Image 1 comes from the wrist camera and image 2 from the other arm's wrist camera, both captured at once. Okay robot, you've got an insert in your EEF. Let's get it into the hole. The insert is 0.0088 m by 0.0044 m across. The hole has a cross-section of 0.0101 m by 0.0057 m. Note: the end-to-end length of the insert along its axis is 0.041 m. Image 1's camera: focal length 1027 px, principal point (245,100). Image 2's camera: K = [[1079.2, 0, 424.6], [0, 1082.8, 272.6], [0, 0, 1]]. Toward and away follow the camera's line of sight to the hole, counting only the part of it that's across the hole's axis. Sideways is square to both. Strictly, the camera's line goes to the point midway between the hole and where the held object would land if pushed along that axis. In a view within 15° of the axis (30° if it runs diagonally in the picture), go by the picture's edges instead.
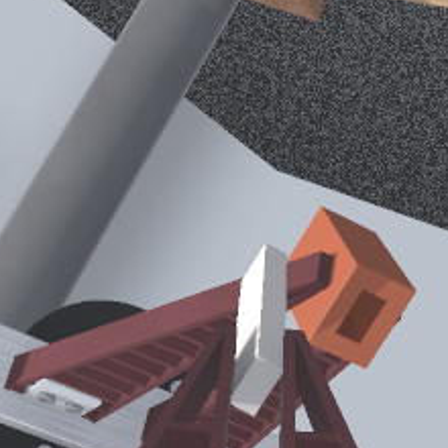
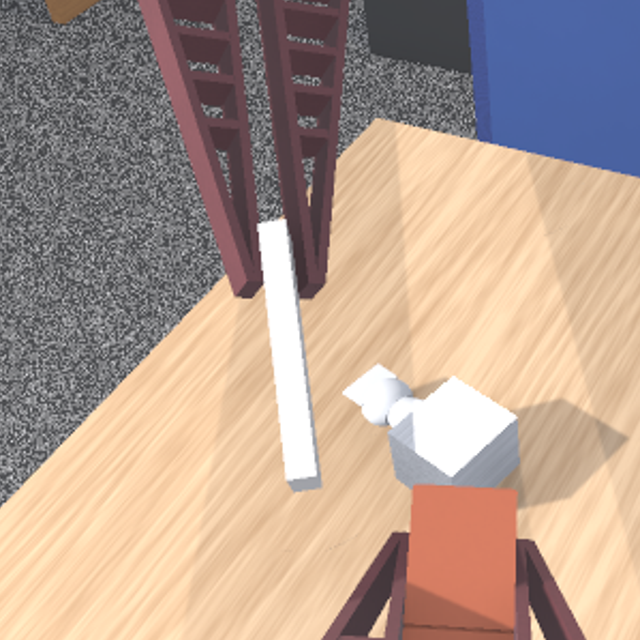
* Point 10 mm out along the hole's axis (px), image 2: (467,436)
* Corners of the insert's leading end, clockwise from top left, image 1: (265,242), (286,254), (262,292), (241,280)
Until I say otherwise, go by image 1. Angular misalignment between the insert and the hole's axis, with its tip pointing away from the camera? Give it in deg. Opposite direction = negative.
8.2
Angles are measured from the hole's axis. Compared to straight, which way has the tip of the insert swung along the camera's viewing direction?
Away from the camera
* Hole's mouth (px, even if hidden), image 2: (464,503)
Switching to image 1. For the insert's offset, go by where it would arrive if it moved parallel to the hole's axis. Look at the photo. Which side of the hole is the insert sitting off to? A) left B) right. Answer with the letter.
A
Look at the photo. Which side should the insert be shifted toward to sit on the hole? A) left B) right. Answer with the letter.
B
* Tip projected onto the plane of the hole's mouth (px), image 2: (303,496)
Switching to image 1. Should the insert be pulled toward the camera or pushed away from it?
pushed
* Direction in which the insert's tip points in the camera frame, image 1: [0.05, -0.26, 0.97]
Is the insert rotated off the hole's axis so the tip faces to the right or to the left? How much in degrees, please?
10.4° right
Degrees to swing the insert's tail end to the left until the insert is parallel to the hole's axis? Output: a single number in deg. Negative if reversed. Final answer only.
-10.4
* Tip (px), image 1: (264,267)
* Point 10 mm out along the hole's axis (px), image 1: (377,345)
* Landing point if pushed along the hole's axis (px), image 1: (262,262)
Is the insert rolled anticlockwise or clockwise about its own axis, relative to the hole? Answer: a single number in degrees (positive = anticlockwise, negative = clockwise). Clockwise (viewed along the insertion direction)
0.6
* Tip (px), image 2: (304,484)
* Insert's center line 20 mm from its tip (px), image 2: (289,357)
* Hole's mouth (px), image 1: (361,317)
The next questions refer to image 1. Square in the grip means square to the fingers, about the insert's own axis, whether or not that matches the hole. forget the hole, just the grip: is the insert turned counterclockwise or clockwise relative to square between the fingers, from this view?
clockwise
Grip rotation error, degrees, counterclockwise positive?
-26.5°
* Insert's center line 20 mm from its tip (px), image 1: (260,317)
